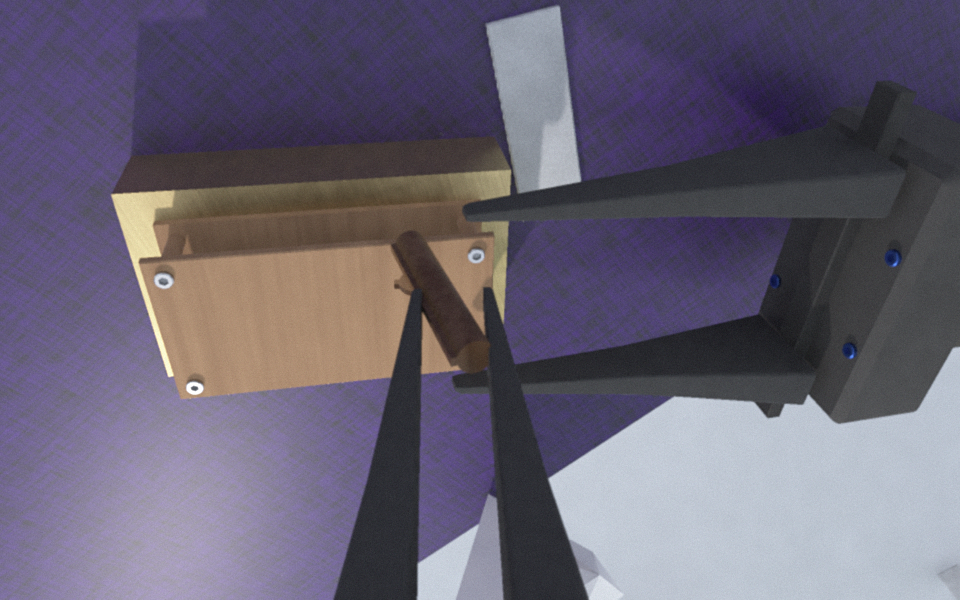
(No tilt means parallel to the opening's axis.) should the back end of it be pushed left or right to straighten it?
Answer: left
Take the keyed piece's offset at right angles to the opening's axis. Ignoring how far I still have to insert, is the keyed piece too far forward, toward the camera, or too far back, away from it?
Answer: It's too far forward.
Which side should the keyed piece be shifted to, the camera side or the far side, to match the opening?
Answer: The far side, 15.8 mm.
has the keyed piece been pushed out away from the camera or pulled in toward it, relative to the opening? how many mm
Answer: pulled in toward the camera, 15.8 mm
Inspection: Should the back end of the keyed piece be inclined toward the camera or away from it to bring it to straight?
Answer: The back end should be inclined 2.6° away from the camera.
